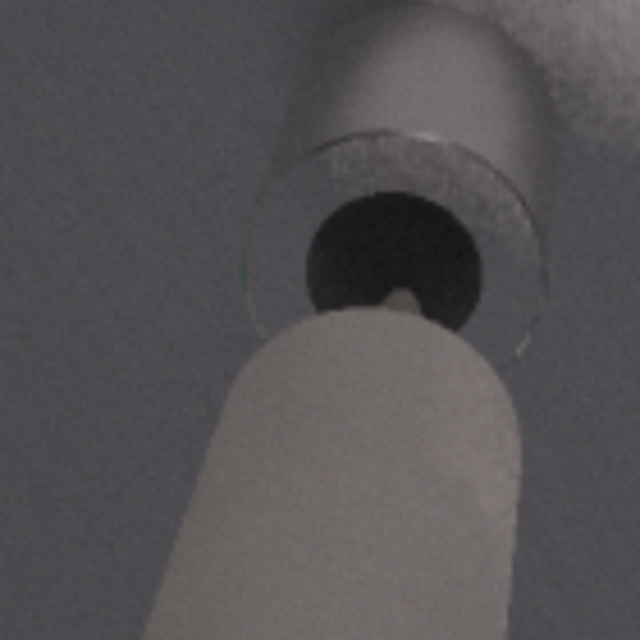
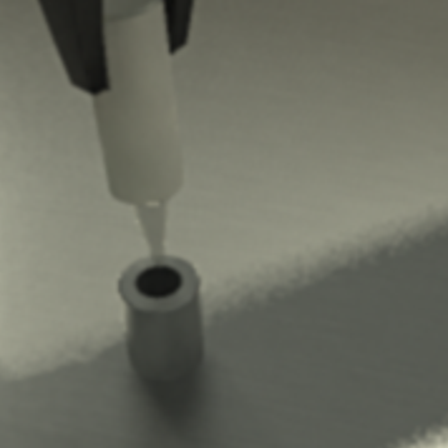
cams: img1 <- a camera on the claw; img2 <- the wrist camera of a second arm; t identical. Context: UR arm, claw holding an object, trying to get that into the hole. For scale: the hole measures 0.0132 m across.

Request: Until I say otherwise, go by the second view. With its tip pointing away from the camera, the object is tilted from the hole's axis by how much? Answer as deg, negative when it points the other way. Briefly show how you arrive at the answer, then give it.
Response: Tip at (159, 265)
50 mm back along its center line: (135, 108)
If it were straight, that would be at (145, 114)
The difference has a component of 7.4 px farther from the camera
At about 2.31 px/mm, that's 7.4 / 2.31 = 3.2 mm
Its tail end leans asin(3.2 / 50) = 4° that way, so its tip points closer to the camera
Answer: -4
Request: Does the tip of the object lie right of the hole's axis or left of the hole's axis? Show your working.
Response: Tip at (159, 265), hole at (158, 281)
Gap along the axis ≈ 5.6 mm
Pushed straight in, it lands at (161, 279)
Its miss has a component of 2.6 px right
Scale that way ≈ 3.66 px/mm
Offset = 2.6 / 3.66 = 0.7 mm
Answer: Right
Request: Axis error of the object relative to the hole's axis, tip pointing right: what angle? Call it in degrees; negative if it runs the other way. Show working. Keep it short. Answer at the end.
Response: Tip at (159, 265)
50 mm back along its center line: (135, 108)
If it were straight, that would be at (145, 114)
The difference has a component of 9.4 px left
At about 4.26 px/mm, that's 9.4 / 4.26 = 2.2 mm
Its tail end leans asin(2.2 / 50) = 3° that way, so its tip points right
Answer: +3
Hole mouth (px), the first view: (394, 274)
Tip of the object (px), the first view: (401, 304)
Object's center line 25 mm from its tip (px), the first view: (373, 434)
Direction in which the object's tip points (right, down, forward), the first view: [-0.01, -0.28, 0.96]
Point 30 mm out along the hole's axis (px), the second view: (150, 198)
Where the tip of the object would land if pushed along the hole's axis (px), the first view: (407, 274)
